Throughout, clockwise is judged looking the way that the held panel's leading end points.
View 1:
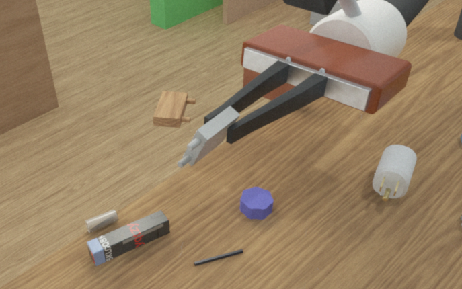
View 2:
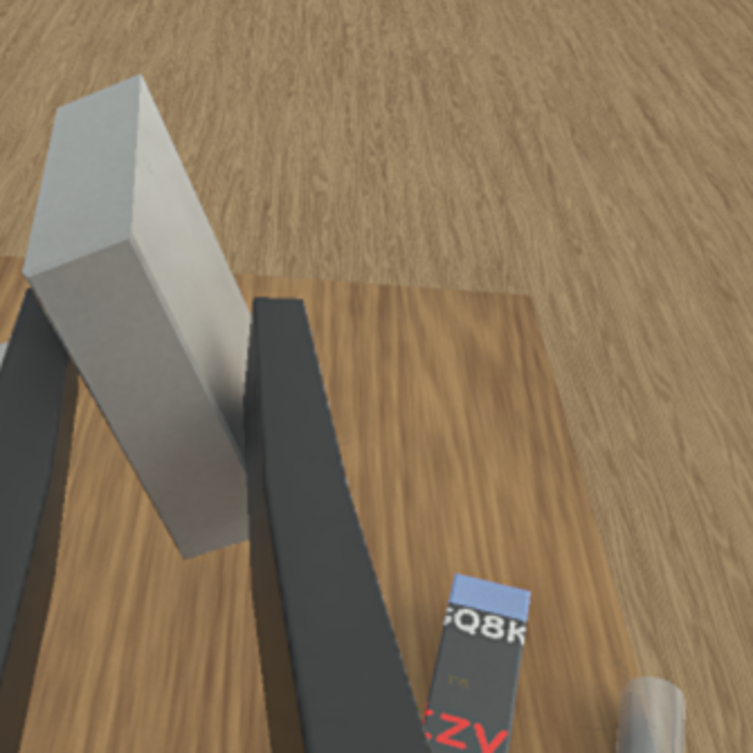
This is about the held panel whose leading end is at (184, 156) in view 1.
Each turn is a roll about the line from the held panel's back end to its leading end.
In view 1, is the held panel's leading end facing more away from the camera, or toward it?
Toward
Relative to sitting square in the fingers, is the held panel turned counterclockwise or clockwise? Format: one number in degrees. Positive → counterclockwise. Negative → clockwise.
25
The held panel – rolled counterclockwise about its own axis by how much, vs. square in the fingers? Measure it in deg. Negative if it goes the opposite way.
25
